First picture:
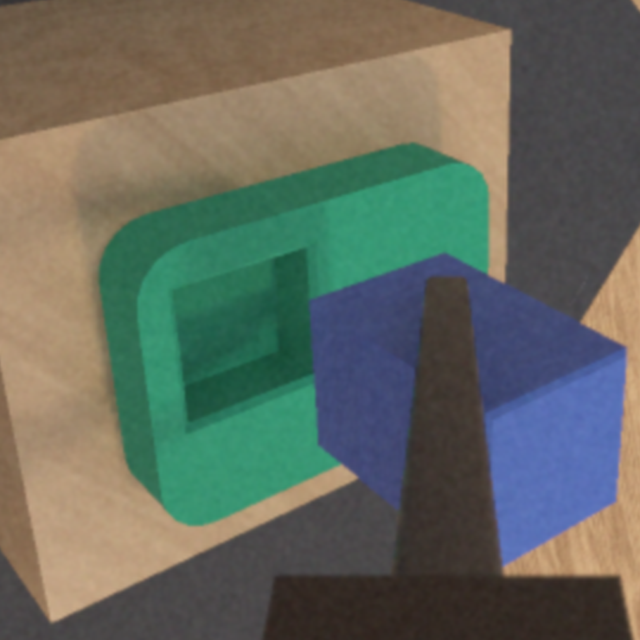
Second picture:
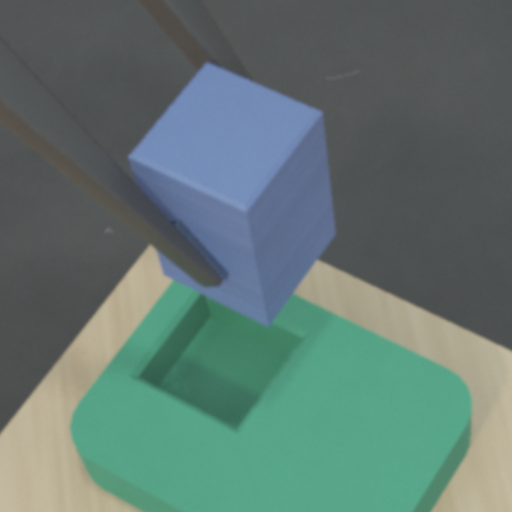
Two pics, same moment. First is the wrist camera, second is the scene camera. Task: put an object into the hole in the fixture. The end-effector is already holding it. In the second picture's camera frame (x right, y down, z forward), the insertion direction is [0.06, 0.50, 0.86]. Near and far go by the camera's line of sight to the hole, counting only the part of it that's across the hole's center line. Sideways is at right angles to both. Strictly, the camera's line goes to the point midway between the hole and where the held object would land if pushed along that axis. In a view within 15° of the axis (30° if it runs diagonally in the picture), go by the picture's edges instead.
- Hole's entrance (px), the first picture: (251, 337)
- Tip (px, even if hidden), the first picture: (379, 345)
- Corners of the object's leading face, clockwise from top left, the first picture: (311, 300), (438, 256), (438, 385), (319, 437)
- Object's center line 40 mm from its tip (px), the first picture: (527, 443)
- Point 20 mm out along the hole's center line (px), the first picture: (303, 376)
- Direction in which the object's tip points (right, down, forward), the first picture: [-0.63, -0.33, 0.71]
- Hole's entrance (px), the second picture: (219, 354)
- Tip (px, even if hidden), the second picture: (250, 256)
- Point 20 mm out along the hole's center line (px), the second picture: (208, 313)
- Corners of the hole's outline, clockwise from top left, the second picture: (203, 286), (301, 334), (236, 426), (136, 374)
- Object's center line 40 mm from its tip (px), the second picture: (229, 152)
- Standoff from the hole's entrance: 36 mm
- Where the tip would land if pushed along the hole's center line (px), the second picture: (265, 333)
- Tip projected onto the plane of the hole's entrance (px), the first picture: (277, 278)
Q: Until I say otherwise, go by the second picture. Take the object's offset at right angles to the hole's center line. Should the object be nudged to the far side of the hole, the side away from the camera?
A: No
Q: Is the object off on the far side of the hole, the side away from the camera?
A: Yes
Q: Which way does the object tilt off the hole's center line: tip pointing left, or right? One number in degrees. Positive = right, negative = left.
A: 0
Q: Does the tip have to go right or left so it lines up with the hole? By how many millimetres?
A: Left, 13 mm
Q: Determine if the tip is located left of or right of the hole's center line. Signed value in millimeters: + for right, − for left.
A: +13
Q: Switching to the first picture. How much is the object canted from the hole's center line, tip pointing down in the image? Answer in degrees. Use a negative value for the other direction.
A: 0
